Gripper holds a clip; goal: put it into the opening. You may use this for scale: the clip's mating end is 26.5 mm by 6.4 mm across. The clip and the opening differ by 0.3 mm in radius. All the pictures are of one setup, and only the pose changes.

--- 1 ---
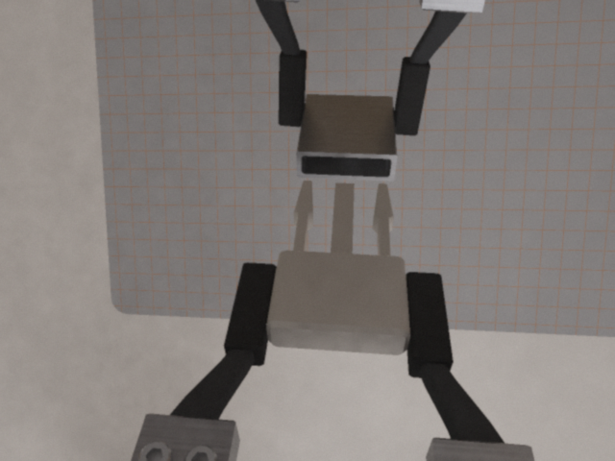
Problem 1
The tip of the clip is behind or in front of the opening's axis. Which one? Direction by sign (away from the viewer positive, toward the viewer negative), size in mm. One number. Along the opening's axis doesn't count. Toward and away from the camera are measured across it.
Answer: 0.0

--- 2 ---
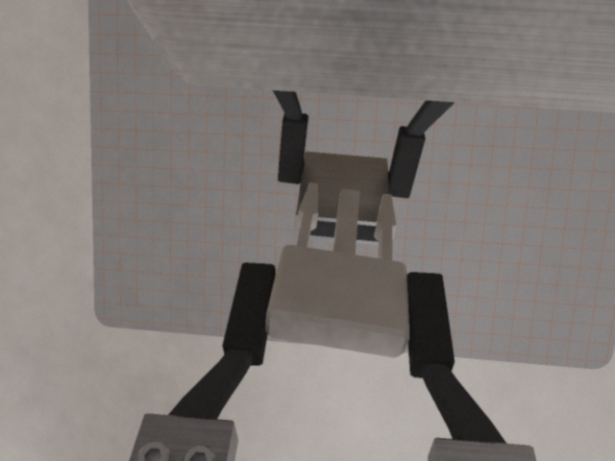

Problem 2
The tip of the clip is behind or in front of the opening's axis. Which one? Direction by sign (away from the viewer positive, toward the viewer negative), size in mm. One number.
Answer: -16.9
